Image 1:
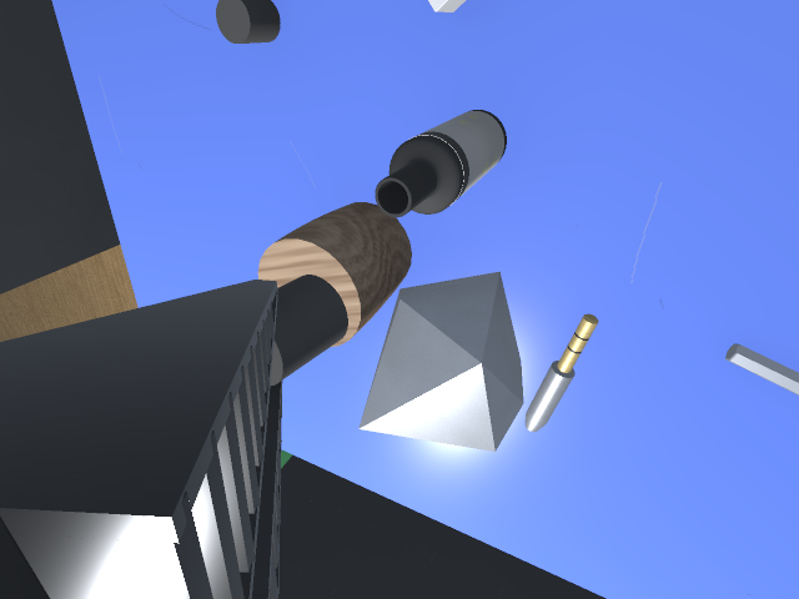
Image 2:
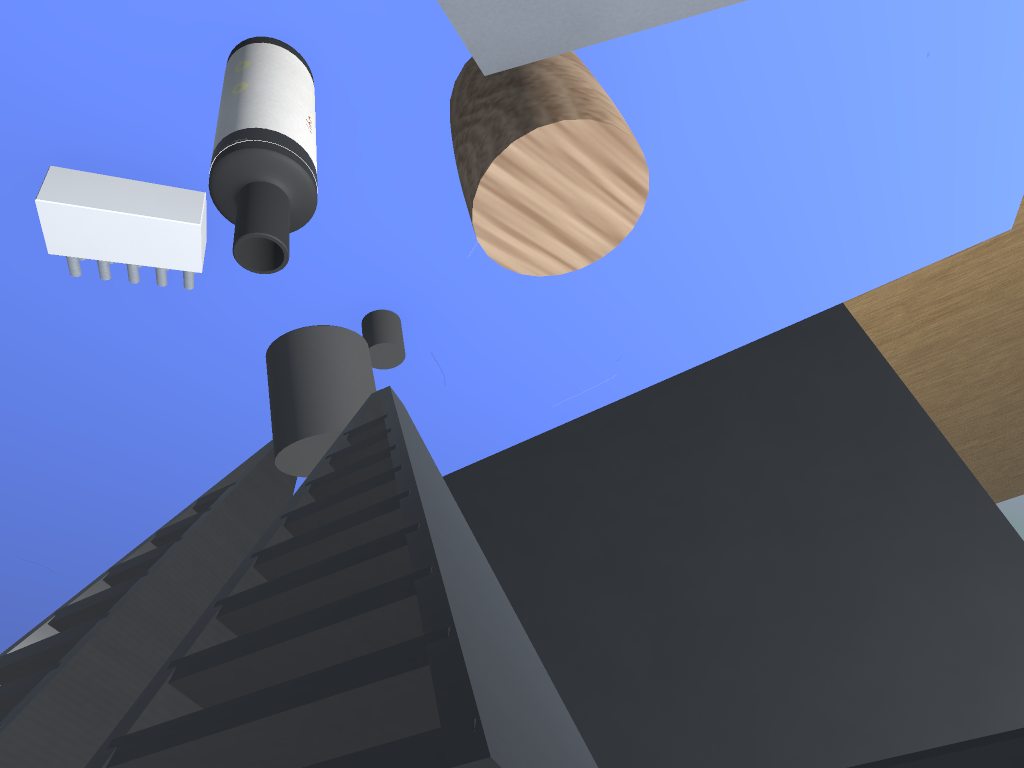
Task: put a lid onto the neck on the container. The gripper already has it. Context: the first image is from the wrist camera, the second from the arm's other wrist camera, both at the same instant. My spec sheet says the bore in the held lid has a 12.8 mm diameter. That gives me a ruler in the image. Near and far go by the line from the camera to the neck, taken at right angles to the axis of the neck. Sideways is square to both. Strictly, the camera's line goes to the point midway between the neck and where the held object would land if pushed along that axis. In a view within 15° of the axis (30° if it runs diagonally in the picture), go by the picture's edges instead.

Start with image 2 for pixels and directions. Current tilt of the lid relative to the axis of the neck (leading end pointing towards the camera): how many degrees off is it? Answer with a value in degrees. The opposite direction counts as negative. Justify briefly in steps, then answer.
Leading end at [318, 353]
10 mm back along its center line: [325, 405]
If it were straight, that would be at [319, 400]
The difference has a component of 5.1 px further from the camera
At about 3.81 px/mm, that's 5.1 / 3.81 = 1.3 mm
Its back end leans asin(1.3 / 10) = 7° that way, so its leading end points nearer to the camera
So: 7
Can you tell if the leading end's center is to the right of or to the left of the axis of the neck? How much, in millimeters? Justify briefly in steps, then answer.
Leading end at [318, 353], neck at [261, 254]
Gap along the axis ≈ 36.1 mm
Pushed straight on, it lands at [315, 220]
Its miss has a component of 53.5 px to the right
Scale that way ≈ 5.2 px/mm
Offset = 53.5 / 5.2 = 10.3 mm
So: right, 10.3 mm
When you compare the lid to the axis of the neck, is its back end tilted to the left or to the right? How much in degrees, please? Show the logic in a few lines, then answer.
Leading end at [318, 353]
10 mm back along its center line: [325, 405]
If it were straight, that would be at [319, 400]
The difference has a component of 6.3 px to the right
At about 6.58 px/mm, that's 6.3 / 6.58 = 1.0 mm
Its back end leans asin(1.0 / 10) = 6° that way, so its leading end points to the left
So: right, 6°
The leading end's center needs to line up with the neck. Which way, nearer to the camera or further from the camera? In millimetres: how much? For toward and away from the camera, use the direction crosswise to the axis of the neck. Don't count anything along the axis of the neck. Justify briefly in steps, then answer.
Image 2: leading end at [318, 353], neck at [261, 254]
Image 1: leading end at [320, 308], neck at [392, 197]
Let g be the gap along the axis, d the offset away from image 2's camera, and s the offset to the right in image 2
s ≈ 10.3 mm
In image 2 it looks 14.9 mm out along the axis: 0.64 g + 0.76 d - 0.04 s = 14.9
In image 1 it looks 11.3 mm across the axis (down is positive): -1.0 d + 0.1 s = 11.3
Solving: g = 36.1 mm, d = -10.3 mm
So: further, 10.3 mm
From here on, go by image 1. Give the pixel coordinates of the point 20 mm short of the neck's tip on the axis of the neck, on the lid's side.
[355, 223]
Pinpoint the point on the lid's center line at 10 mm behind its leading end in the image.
[286, 328]
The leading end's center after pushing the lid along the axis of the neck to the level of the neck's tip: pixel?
[391, 247]
